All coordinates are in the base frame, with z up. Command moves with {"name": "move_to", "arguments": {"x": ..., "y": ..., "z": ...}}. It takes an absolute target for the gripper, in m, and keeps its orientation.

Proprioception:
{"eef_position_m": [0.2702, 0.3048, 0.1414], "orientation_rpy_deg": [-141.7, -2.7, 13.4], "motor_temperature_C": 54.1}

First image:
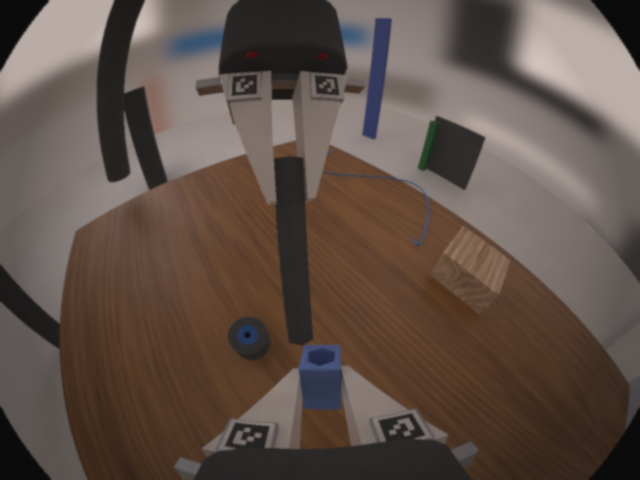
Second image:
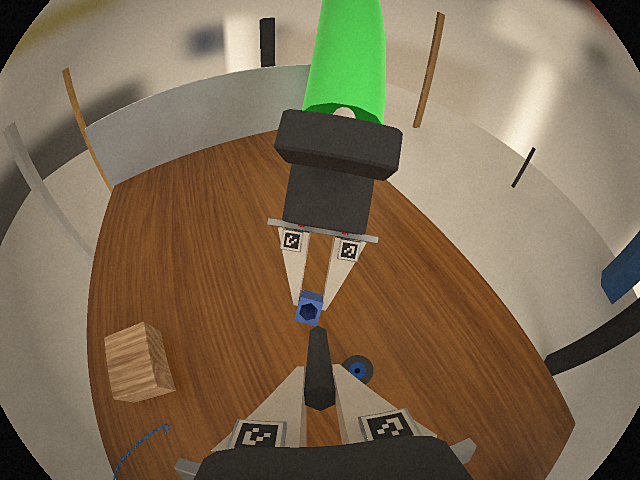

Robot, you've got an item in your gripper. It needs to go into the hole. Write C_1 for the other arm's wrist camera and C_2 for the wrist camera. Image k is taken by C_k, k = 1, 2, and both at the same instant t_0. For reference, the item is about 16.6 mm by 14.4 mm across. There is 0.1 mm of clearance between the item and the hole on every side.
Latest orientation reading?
[-141.7, -2.7, 13.4]
